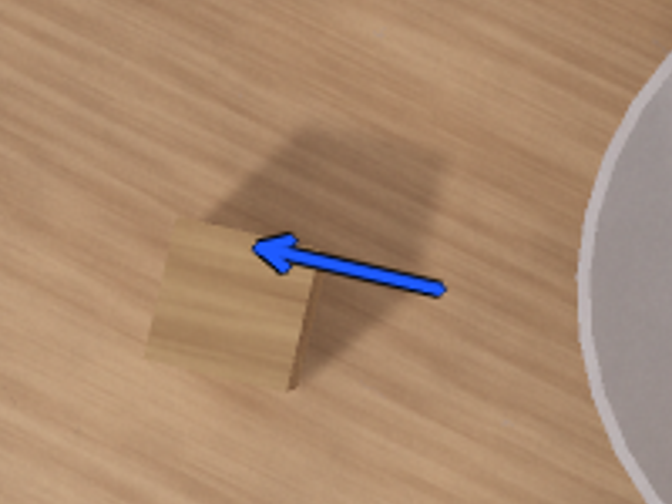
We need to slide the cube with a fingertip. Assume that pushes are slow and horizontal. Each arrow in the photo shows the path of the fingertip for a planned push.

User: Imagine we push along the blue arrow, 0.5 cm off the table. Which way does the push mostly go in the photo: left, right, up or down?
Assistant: left

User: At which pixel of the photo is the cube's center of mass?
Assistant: [239, 305]

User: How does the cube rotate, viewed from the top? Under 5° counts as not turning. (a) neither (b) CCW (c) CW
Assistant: b
